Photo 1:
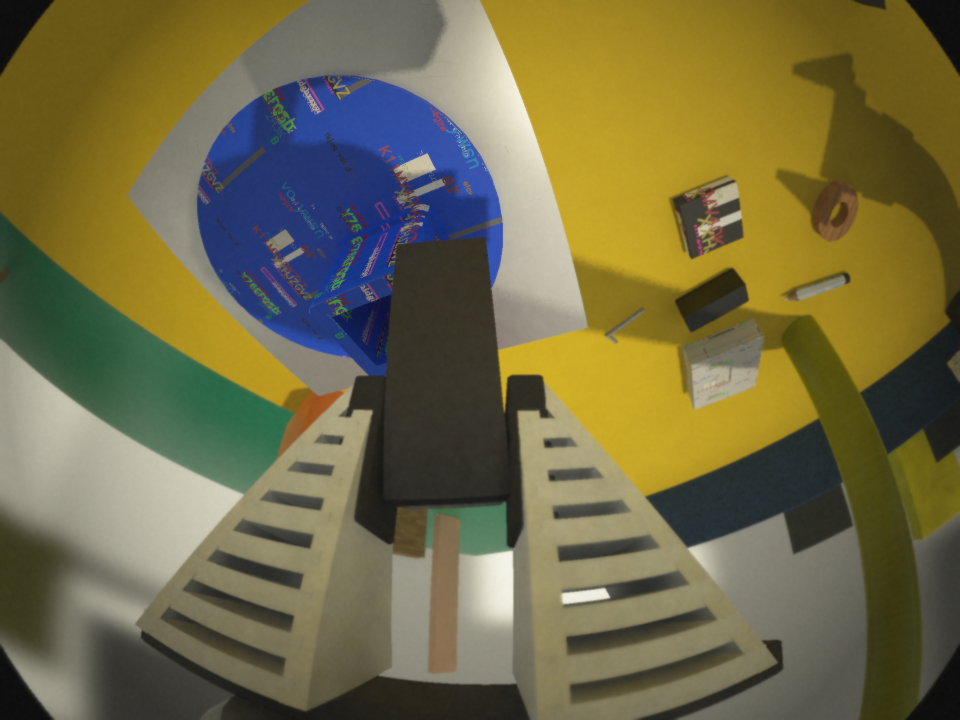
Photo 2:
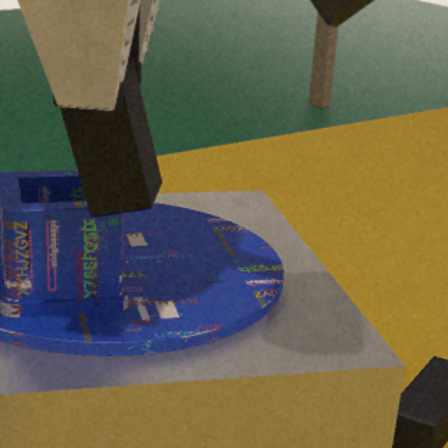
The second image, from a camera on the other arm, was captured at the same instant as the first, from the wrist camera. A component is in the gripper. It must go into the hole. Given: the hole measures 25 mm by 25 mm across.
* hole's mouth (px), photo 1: [386, 332]
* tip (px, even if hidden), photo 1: [445, 266]
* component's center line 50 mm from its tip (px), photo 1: [451, 492]
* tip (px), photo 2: [127, 201]
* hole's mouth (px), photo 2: [58, 188]
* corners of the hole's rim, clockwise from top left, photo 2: [17, 177], [91, 175], [101, 200], [22, 203]
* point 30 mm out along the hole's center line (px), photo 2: [56, 97]
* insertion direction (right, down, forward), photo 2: [-0.04, 0.89, 0.46]
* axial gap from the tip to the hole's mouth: 5.5 mm
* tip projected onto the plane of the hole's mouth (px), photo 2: [127, 218]
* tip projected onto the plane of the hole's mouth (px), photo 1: [446, 253]
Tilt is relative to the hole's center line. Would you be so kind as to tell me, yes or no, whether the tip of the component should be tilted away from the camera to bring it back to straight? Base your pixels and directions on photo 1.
Yes
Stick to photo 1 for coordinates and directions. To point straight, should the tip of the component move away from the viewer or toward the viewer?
away
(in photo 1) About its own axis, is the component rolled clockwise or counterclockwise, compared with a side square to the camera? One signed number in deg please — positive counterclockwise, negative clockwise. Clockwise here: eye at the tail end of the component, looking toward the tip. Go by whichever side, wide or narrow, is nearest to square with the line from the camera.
5
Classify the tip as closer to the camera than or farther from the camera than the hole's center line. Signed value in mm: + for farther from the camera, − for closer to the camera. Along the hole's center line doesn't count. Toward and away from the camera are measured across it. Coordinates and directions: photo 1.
-32.6
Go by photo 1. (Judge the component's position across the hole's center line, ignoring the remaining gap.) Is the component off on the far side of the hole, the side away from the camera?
No
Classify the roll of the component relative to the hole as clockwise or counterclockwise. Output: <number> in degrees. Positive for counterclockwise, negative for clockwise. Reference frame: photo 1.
-20
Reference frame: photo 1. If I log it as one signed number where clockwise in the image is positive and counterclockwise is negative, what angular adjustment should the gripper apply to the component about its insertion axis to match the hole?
-20°
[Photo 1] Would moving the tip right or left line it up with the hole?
left
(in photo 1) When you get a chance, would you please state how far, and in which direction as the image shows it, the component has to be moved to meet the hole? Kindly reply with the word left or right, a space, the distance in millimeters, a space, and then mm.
left 11.3 mm
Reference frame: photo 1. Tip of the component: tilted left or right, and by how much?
Left by 8°
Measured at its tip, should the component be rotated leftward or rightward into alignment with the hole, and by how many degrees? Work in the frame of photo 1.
Rightward, 8°
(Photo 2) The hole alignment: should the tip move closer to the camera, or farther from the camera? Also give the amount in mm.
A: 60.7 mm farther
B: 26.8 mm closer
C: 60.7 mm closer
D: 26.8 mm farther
D
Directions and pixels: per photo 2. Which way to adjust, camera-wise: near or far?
Far.
